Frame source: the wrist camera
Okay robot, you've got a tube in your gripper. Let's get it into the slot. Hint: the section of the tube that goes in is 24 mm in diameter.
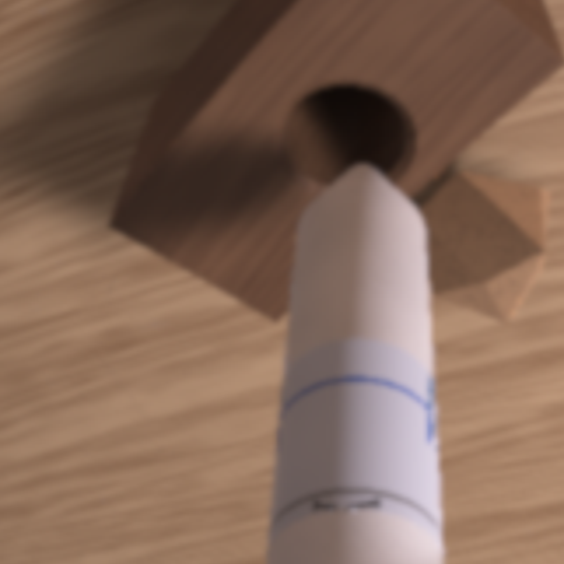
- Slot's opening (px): (344, 141)
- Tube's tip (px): (362, 176)
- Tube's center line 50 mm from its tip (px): (359, 335)
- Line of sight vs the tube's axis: 32°
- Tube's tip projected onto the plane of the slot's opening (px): (363, 147)

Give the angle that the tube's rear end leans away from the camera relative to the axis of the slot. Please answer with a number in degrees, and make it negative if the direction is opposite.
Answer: 0

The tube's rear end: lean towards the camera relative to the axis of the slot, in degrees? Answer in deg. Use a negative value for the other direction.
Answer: 0
